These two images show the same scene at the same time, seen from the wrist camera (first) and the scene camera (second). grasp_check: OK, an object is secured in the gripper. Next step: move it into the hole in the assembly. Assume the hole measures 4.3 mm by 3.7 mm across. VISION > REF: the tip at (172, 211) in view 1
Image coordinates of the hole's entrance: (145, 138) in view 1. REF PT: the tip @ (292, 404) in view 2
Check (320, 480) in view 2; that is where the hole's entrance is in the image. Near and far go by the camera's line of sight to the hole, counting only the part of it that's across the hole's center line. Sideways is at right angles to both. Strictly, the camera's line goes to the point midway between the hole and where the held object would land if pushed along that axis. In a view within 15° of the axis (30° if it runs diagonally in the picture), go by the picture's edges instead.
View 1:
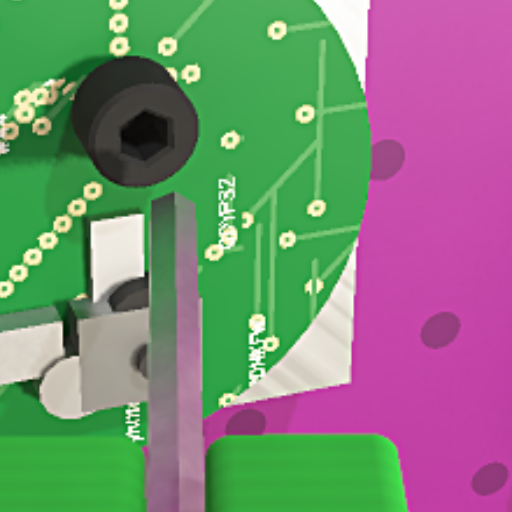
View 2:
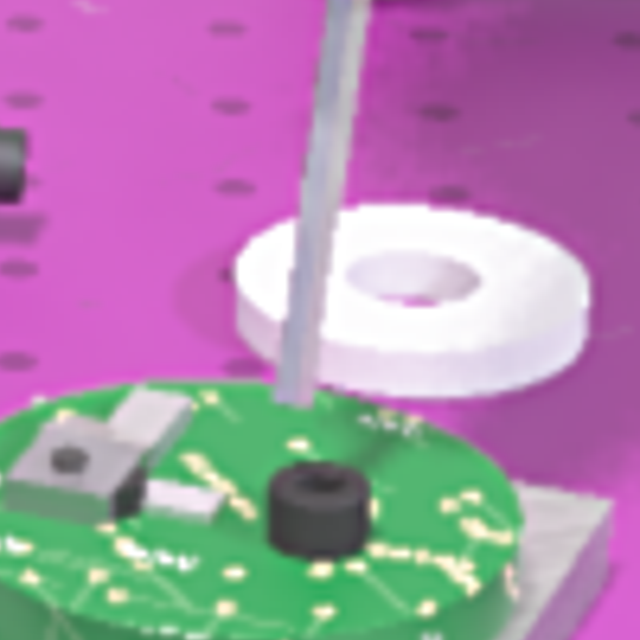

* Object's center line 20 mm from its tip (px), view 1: (174, 369)
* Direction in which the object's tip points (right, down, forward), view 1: [0.02, -0.53, 0.84]
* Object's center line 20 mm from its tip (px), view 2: (325, 163)
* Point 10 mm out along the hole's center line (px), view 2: (327, 371)
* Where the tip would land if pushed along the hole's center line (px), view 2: (288, 475)
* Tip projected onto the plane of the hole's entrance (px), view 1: (146, 171)
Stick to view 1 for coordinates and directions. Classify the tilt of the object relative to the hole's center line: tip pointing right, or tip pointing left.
Right
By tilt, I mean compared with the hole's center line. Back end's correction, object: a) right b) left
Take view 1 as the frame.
a
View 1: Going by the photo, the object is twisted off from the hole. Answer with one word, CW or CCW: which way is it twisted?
CW
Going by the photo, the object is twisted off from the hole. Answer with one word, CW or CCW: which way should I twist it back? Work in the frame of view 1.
CCW
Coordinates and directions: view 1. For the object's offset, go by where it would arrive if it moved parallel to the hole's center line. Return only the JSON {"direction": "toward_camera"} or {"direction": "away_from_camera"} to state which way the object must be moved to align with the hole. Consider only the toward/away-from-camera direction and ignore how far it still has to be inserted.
{"direction": "toward_camera"}
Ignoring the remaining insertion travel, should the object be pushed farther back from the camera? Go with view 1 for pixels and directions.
No.
